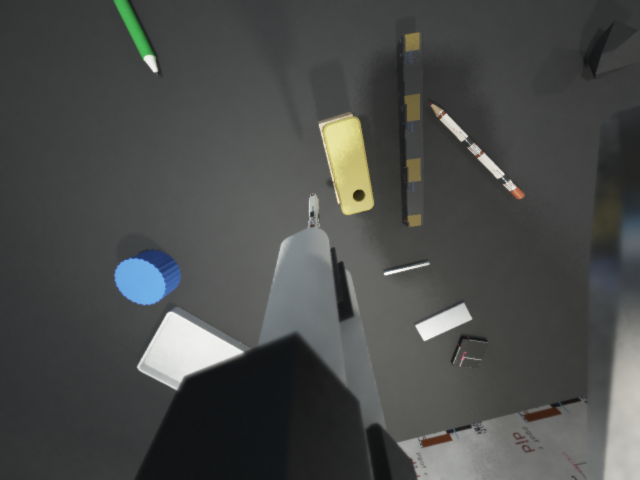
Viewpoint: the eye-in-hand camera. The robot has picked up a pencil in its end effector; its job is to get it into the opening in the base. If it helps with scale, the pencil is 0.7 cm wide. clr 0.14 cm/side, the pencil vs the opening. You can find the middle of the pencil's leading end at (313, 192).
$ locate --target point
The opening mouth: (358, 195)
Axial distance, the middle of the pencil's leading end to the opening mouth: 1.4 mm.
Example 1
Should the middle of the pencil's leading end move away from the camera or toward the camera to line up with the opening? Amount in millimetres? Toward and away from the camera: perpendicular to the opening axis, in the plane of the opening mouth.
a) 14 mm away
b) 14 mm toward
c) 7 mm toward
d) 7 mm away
a
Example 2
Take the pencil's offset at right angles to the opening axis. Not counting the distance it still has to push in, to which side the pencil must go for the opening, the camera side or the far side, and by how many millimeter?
To the far side, 14 mm.
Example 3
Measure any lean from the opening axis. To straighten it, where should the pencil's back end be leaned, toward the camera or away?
It should be leaned toward the camera.
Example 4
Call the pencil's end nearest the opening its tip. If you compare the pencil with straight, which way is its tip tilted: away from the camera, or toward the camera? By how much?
Toward the camera, 3.4 degrees
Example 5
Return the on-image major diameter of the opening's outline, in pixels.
12 px
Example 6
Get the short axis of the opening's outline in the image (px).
11 px
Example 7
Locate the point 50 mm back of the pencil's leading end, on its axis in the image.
(313, 217)
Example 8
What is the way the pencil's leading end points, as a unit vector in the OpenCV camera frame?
[-0.03, -0.50, 0.87]
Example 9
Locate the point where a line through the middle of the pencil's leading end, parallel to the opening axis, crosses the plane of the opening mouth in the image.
(313, 191)
